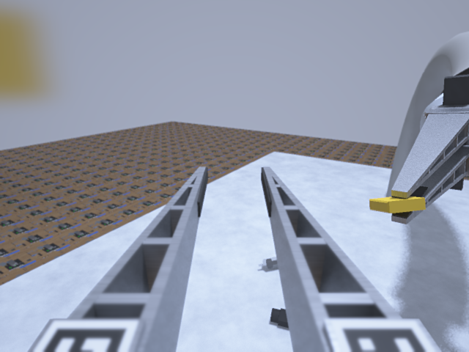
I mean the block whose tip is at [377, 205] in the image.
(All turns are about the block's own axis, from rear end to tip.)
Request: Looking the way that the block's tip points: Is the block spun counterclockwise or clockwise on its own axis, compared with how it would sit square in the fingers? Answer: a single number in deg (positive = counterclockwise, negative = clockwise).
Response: -19
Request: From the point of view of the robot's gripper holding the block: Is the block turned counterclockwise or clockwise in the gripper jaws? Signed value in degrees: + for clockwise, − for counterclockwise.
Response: 19
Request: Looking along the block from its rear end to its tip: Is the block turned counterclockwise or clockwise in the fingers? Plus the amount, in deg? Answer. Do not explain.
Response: 19° clockwise
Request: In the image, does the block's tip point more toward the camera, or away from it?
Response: toward
